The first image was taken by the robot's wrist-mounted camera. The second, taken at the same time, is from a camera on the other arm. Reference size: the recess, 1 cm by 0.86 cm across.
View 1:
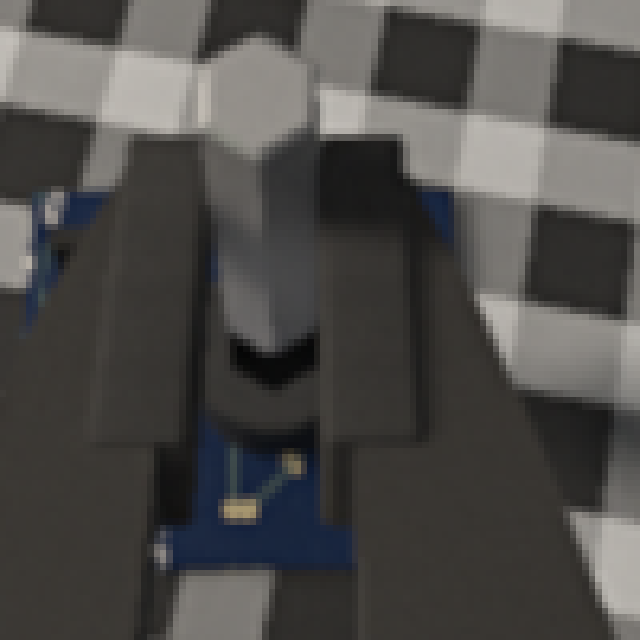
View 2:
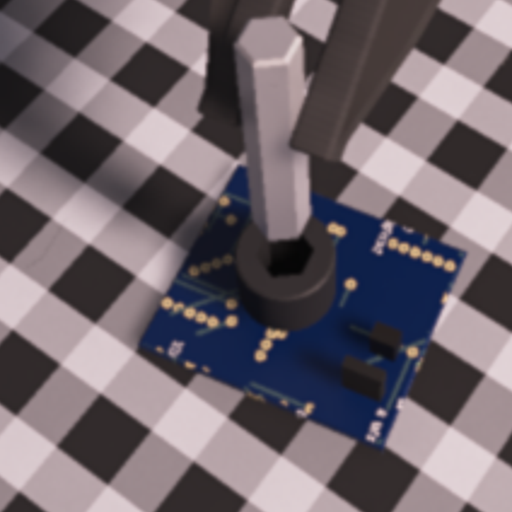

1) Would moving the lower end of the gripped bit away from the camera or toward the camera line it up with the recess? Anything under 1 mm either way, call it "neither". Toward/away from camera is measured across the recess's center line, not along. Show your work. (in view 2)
View 2: tip at (281, 218), recess at (284, 252)
View 1: tip at (272, 304), recess at (274, 341)
Let g be the gap along the axis, d the offset away from view 2's camera, and s the offset to the right in view 2
s ≈ -0.2 mm
In view 2 it looks 5.4 mm out along the axis: 0.47 g + 0.89 d = 5.4
In view 1 it looks 3.3 mm out along the axis: 0.26 g - 0.88 d - 0.4 s = 3.3
Solving: g = 11.8 mm, d = -0.2 mm
Final answer: neither

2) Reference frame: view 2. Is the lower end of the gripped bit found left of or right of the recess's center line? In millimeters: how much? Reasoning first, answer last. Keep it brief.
Tip at (281, 218), recess at (284, 252)
Gap along the axis ≈ 11.9 mm
Pushed straight in, it lands at (284, 253)
Its miss has a component of 0.9 px left
Scale that way ≈ 5.99 px/mm
Offset = 0.9 / 5.99 = 0.2 mm
Final answer: Left, 0.2 mm

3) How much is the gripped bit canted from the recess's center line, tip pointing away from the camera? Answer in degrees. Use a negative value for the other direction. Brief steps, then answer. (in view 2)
Tip at (281, 218)
30 mm back along its center line: (273, 117)
If it were straight, that would be at (274, 117)
The difference has a component of 0.1 px toward the camera
At about 5.8 px/mm, that's 0.1 / 5.8 = 0.0 mm
Its tail end leans asin(0.0 / 30) = 0° that way
Final answer: 0

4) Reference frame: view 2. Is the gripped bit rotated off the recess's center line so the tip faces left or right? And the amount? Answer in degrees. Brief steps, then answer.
Tip at (281, 218)
30 mm back along its center line: (273, 117)
If it were straight, that would be at (274, 117)
The difference has a component of 0.2 px left
At about 6.84 px/mm, that's 0.2 / 6.84 = 0.0 mm
Its tail end leans asin(0.0 / 30) = 0° that way
Final answer: 0 degrees
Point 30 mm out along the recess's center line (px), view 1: (267, 244)
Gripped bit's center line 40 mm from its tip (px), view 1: (262, 146)
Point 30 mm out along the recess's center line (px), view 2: (278, 159)
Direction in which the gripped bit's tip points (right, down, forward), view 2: [0.01, 0.63, 0.77]
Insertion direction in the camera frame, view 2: [0.00, 0.63, 0.77]
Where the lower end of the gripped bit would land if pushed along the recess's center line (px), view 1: (275, 339)
